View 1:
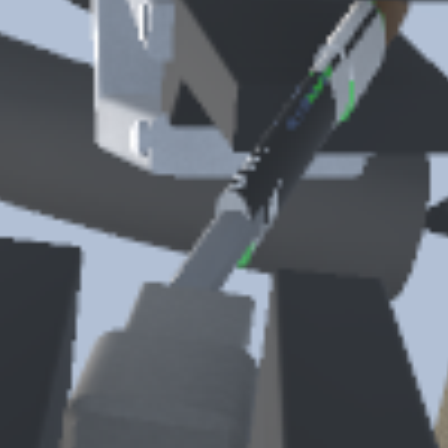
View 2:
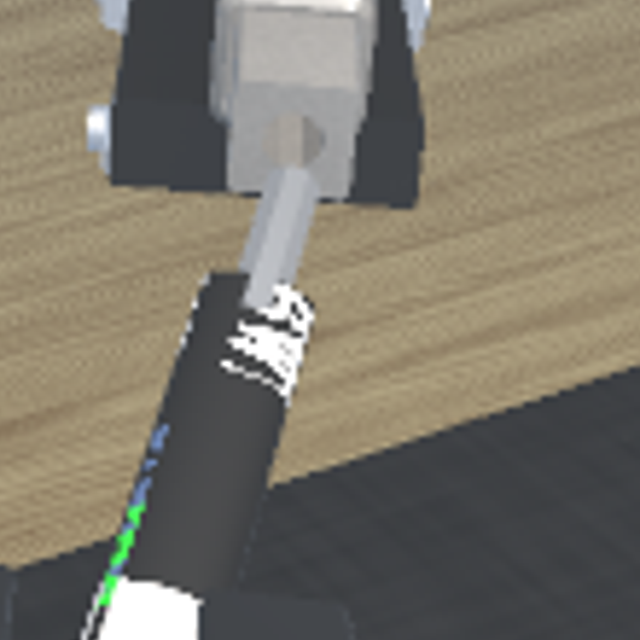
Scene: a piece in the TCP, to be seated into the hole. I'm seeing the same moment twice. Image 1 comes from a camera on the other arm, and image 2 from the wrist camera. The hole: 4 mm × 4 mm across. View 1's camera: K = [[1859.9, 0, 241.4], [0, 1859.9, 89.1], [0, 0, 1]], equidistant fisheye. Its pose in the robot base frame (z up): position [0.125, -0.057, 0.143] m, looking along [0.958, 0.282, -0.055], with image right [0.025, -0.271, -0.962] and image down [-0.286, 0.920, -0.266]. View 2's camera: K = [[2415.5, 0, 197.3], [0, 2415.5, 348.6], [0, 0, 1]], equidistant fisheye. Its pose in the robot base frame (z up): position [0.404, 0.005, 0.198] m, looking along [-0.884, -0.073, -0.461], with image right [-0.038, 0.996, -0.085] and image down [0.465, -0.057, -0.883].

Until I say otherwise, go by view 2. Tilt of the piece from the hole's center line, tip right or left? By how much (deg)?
Right, 11°
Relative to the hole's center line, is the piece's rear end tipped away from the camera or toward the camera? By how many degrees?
Away, 11°
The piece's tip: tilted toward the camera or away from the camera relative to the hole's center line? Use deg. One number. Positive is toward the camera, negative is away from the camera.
11
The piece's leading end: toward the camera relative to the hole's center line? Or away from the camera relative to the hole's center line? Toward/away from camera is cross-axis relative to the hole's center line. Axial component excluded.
Toward
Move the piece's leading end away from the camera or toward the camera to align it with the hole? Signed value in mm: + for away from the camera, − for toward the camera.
1
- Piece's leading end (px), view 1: (190, 291)
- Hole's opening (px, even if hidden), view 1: (192, 341)
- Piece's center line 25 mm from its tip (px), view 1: (283, 157)
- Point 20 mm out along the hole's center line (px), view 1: (221, 248)
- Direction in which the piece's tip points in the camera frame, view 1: [-0.31, 0.39, -0.86]
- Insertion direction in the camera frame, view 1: [-0.10, 0.27, -0.96]
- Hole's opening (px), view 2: (292, 140)
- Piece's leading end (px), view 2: (292, 187)
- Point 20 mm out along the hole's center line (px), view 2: (293, 289)
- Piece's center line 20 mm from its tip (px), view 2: (228, 397)
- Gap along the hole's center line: 9 mm
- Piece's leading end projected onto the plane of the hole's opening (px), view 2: (292, 124)
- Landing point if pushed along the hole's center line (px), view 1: (176, 336)
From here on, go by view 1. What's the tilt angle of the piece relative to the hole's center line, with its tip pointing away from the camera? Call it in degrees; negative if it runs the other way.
12
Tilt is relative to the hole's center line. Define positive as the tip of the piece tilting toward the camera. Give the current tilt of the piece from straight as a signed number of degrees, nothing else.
-12
